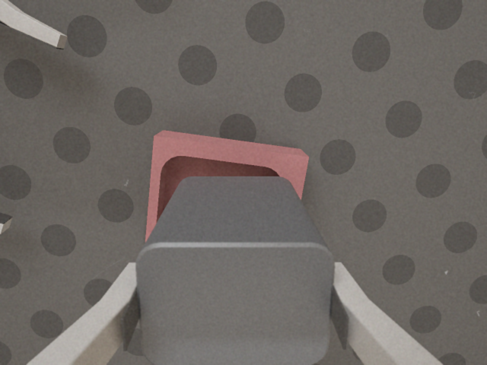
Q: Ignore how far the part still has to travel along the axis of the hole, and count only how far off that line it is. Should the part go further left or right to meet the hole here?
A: left
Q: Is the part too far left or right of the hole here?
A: right
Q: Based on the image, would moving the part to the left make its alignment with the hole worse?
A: No
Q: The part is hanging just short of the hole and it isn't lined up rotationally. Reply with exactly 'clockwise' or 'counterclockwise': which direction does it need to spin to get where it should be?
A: clockwise
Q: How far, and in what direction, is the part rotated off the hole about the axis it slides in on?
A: 8 degrees counterclockwise
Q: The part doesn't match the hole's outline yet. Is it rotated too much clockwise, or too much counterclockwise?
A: It's rotated too much counterclockwise.
